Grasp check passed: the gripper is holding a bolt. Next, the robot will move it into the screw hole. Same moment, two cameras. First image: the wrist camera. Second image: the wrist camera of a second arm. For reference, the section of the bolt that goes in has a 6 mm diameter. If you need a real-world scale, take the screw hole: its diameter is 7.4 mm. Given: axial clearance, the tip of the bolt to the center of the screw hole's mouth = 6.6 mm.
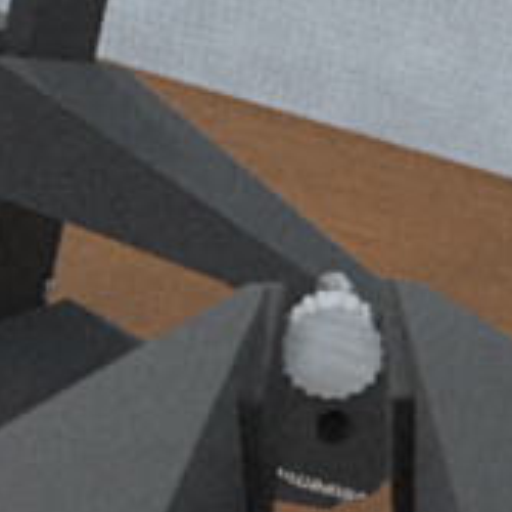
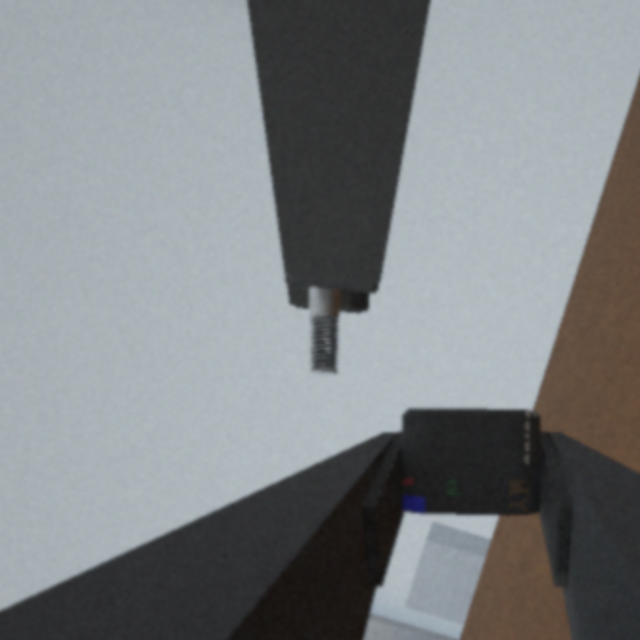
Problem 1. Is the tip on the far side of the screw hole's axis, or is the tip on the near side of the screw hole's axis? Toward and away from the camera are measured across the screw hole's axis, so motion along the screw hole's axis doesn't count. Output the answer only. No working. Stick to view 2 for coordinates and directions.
Near side
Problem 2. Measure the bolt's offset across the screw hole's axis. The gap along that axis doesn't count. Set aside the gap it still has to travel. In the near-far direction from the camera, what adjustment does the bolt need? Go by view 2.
Move it farther from the camera.
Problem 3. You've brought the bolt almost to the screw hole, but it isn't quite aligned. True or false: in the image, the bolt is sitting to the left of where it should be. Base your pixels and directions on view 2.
True
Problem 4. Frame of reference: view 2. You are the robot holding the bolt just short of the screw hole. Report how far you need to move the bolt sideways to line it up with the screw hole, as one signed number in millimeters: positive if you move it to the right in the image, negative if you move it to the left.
+31.2 mm
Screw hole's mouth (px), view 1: [332, 430]
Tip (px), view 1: [334, 288]
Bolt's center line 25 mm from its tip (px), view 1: [332, 351]
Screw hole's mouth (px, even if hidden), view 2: [472, 409]
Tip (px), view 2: [324, 373]
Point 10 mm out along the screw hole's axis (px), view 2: [473, 364]
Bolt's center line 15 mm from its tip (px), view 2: [324, 300]
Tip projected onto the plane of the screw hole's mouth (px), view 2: [323, 405]
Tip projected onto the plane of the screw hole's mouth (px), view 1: [334, 275]
